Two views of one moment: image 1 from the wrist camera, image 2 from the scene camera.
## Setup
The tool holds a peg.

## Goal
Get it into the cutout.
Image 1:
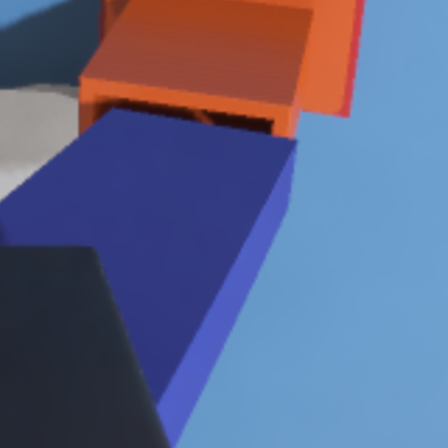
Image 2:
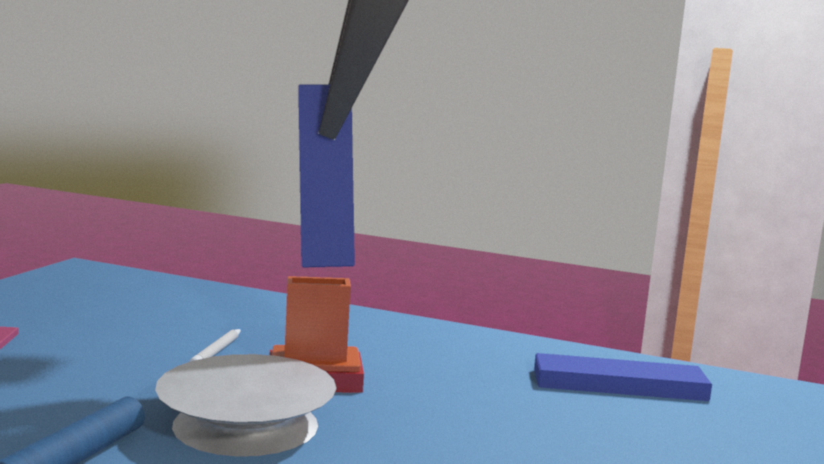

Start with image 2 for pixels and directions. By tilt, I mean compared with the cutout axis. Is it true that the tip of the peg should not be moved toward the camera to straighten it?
Yes

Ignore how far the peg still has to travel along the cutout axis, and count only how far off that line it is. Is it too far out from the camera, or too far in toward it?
Too far out from the camera, 2.3 mm.

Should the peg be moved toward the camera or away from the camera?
toward the camera

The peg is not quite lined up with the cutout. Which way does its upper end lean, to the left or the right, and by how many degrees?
To the left, 4°

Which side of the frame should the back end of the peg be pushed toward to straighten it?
Right

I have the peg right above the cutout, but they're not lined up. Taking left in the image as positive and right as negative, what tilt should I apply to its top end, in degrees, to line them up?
-4°

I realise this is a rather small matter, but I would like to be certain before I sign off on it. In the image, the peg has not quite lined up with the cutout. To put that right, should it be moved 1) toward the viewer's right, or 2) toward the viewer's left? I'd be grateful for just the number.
2

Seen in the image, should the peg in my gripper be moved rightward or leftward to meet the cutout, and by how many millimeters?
Leftward, 6.1 mm

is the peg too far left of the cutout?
no
